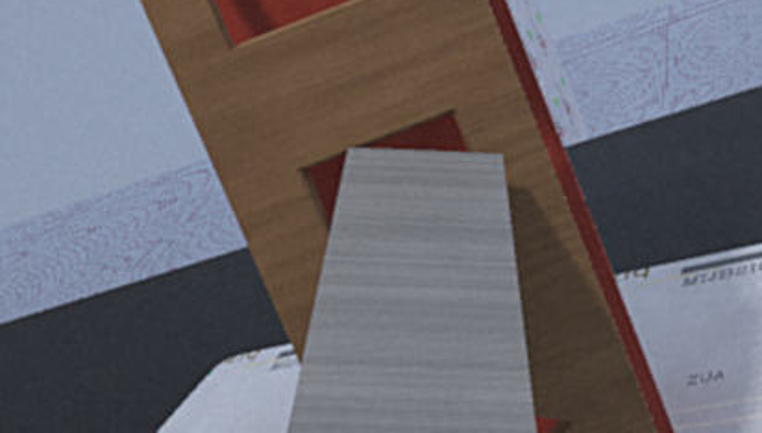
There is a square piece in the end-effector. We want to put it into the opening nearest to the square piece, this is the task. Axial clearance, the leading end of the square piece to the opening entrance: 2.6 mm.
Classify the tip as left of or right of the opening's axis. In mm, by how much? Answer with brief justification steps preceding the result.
Tip at (422, 220), opening at (407, 215)
Gap along the axis ≈ 2.6 mm
Pushed straight in, it lands at (422, 215)
Its miss has a component of 15.2 px right
Scale that way ≈ 5.31 px/mm
Offset = 15.2 / 5.31 = 2.9 mm
Final answer: 2.9 mm right
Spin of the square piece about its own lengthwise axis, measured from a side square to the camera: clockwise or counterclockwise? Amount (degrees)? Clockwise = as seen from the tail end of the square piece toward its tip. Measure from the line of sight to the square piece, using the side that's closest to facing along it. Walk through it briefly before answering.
Across its tip, its midline runs from (349, 217) to (494, 222)
Square to the camera, that would run from (349, 217) to (494, 222)
So it's rolled about 0°
Final answer: 0 degrees
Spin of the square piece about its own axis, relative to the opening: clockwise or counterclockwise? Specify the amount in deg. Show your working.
Across its tip, its midline runs from (349, 217) to (494, 222)
Matched to the opening, that would run from (355, 244) to (490, 195)
So it's rolled about 24° clockwise
Final answer: 24 degrees clockwise
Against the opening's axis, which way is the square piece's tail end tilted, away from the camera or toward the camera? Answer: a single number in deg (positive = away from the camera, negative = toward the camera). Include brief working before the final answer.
If it were straight, the square piece would be seen about 20° from end-on
It's seen about 26° from end-on
Its tail end leans 26 - 20 = 6° away from the camera, so its tip points toward the camera
Final answer: +6
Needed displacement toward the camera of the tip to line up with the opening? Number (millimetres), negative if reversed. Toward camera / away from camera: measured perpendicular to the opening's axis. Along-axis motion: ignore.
-0.3
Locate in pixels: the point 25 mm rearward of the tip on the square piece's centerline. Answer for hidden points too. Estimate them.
(419, 288)
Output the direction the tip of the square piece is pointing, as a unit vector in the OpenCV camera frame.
[-0.02, -0.25, 0.97]
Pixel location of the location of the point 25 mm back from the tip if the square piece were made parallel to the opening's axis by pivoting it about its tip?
(419, 272)
